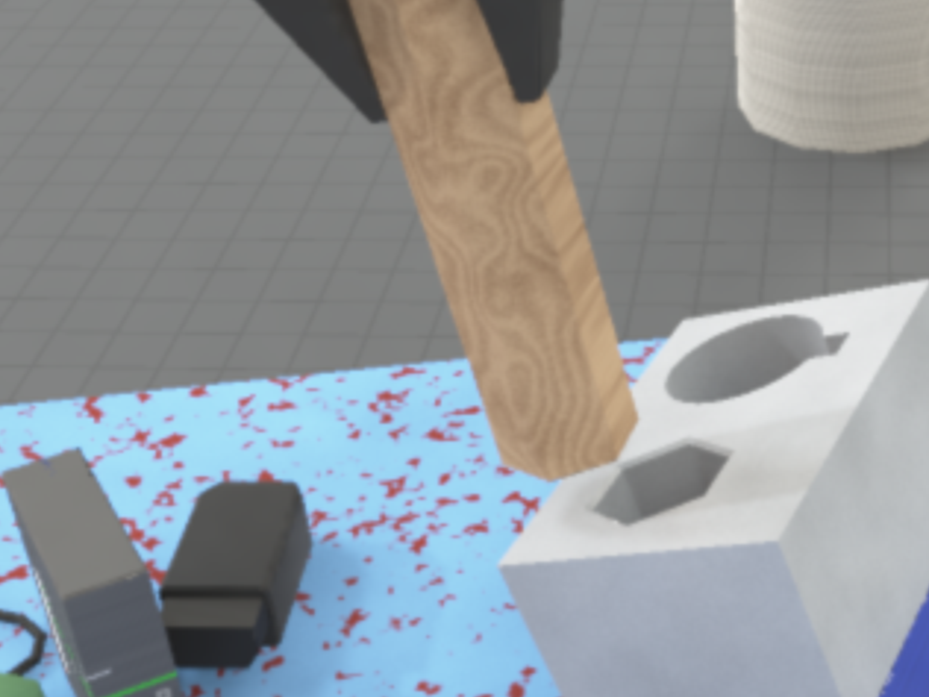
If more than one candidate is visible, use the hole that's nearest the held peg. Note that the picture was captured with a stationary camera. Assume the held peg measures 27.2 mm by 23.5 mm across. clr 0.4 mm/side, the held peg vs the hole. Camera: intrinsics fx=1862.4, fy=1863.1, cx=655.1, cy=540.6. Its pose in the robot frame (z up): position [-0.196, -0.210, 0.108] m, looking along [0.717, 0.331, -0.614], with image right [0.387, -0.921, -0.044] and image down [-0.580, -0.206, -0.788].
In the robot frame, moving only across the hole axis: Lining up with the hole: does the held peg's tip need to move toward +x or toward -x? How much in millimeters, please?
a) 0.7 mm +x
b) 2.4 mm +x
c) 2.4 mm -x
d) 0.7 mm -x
b

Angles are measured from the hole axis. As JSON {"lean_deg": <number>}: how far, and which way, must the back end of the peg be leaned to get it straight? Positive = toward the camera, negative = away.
{"lean_deg": -4}

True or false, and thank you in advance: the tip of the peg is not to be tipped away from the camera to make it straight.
True

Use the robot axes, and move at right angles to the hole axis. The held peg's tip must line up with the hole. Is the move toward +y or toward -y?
-y

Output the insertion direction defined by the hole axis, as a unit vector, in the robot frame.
[0.00, -0.35, -0.94]

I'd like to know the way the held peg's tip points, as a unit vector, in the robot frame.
[-0.01, -0.21, -0.98]

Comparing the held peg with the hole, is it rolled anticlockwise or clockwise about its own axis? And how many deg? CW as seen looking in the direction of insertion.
anticlockwise, 7°

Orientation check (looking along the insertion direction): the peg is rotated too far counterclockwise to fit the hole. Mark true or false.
True

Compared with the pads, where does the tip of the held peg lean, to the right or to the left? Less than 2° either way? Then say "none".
none

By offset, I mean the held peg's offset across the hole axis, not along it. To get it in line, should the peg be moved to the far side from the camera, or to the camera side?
To the camera side, 6.1 mm.

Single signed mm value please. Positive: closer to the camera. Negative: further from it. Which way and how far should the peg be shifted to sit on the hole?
6.1

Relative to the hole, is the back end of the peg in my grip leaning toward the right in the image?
Yes

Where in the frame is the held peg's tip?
[572, 446]

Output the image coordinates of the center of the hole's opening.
[658, 479]

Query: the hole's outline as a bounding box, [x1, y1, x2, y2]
[593, 441, 725, 520]

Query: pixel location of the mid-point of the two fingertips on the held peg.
[465, 98]

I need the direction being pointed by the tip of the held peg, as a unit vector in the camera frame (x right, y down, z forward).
[0.23, 0.82, 0.52]

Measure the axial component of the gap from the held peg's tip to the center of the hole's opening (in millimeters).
10.9 mm

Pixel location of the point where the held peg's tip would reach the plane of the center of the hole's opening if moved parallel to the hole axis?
[593, 493]

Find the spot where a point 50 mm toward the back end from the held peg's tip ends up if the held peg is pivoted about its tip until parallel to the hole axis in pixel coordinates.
[463, 209]
